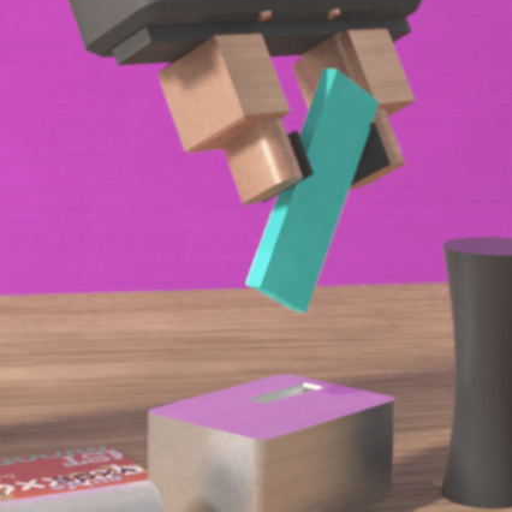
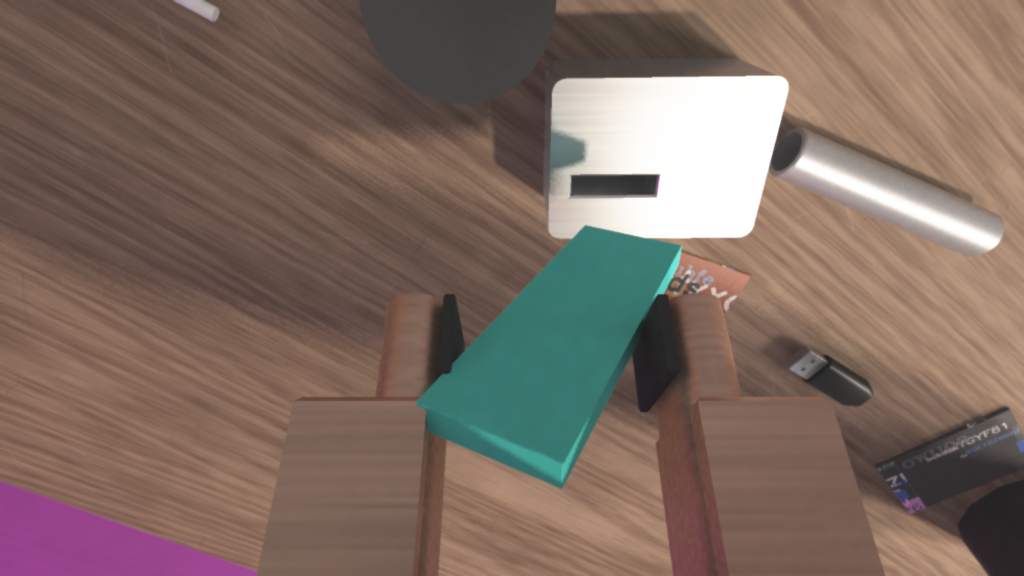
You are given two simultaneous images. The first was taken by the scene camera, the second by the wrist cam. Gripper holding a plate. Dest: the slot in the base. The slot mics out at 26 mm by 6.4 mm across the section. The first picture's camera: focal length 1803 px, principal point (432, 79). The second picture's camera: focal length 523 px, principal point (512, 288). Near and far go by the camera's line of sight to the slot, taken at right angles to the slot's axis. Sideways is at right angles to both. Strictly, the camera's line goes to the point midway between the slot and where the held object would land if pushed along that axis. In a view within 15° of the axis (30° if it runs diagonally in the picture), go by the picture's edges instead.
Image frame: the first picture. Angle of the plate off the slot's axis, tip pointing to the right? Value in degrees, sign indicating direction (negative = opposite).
-18.1
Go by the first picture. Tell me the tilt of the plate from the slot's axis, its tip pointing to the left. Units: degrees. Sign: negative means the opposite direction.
18.1
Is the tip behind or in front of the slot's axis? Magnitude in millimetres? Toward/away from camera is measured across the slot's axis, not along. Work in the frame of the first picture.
Behind, 3.0 mm
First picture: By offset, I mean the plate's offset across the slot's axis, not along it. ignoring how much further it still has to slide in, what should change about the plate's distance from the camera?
make it closer
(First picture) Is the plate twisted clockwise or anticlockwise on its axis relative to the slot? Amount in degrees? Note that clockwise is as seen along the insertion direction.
Clockwise, 0.6°
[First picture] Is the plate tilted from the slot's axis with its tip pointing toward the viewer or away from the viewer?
Toward
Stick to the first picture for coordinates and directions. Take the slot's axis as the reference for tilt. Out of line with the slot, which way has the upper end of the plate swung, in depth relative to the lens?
Away from the lens
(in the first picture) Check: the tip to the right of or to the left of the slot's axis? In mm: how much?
Left, 3.3 mm
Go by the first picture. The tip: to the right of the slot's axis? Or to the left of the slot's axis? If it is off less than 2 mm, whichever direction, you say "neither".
Left
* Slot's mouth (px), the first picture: (285, 393)
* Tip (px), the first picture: (276, 298)
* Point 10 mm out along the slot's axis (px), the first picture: (285, 362)
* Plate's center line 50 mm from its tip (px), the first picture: (327, 154)
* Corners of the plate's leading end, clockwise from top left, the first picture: (245, 284), (259, 286), (306, 313), (292, 310)
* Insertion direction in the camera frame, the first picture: [-0.03, 1.00, 0.08]
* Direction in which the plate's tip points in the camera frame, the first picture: [-0.31, 0.90, -0.30]
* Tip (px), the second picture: (630, 244)
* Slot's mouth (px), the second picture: (613, 186)
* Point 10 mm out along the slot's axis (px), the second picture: (619, 199)
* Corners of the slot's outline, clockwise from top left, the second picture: (571, 176), (658, 175), (655, 195), (570, 196)
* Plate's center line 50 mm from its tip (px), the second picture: (552, 352)
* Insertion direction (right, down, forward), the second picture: [0.00, -0.53, 0.85]
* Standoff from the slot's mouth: 29.6 mm
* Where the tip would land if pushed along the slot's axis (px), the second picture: (612, 200)
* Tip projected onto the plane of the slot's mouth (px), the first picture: (274, 390)
